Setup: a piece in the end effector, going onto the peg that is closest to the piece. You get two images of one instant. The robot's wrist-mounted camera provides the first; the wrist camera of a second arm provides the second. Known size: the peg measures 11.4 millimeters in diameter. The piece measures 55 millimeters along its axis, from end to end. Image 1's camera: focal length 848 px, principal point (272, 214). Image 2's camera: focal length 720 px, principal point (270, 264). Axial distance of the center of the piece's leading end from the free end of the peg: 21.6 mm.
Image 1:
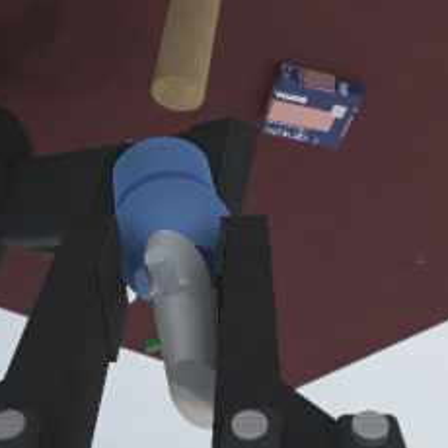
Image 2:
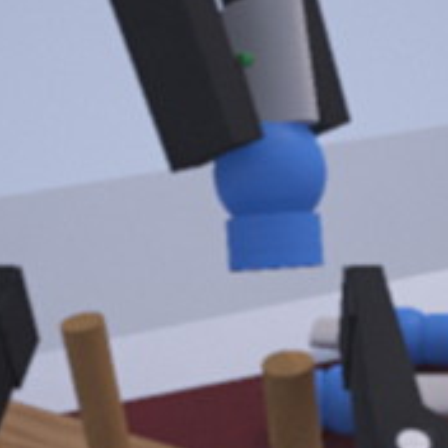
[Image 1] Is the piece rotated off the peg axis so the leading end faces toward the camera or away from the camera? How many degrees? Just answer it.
Away, 18°
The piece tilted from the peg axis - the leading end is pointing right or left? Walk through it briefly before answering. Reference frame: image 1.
Leading end at (161, 174)
50 mm back along its center line: (196, 372)
If it were straight, that would be at (115, 413)
The difference has a component of 69.1 px right
At about 6.09 px/mm, that's 69.1 / 6.09 = 11.3 mm
Its back end leans asin(11.3 / 50) = 13° that way, so its leading end points left
=> Left
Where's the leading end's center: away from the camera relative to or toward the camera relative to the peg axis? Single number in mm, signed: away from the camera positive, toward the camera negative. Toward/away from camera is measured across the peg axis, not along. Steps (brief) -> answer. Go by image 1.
Image 1: leading end at (161, 174), peg at (177, 94)
Image 2: leading end at (276, 269), peg at (287, 362)
Let g be the gap along the axis, d the offset away from image 1's camera, and s the offset to the right in image 1
s ≈ -0.2 mm
In image 1 it looks 16.5 mm out along the axis: 0.77 g + 0.64 d = 16.5
In image 2 it looks 18.9 mm out along the axis: 0.88 g - 0.41 d + 0.26 s = 18.9
Solving: g = 21.5 mm, d = -0.1 mm
=> -0.1
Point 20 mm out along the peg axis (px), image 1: (163, 168)
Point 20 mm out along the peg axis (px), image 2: (278, 276)
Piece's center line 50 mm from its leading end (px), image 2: (259, 25)
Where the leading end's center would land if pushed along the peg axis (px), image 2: (286, 362)
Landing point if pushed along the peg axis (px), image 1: (176, 93)
